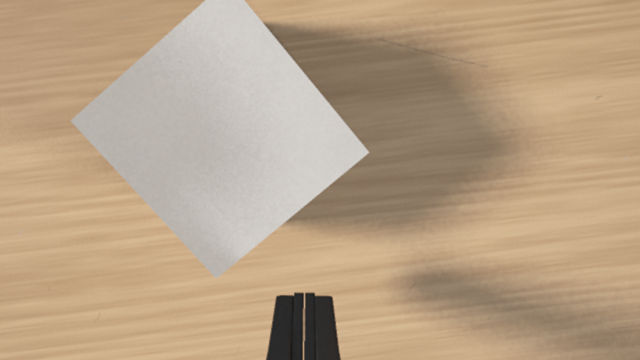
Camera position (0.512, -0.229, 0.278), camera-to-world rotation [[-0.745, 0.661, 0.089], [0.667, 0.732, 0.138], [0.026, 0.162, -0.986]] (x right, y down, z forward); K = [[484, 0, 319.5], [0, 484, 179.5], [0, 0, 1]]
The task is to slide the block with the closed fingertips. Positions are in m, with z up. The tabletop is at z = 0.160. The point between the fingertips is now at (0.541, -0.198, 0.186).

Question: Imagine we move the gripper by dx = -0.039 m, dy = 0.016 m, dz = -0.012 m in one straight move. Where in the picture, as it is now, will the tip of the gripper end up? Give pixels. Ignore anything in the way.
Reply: (481, 225)

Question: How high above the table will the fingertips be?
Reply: 0.014 m

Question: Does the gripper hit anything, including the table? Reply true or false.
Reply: false
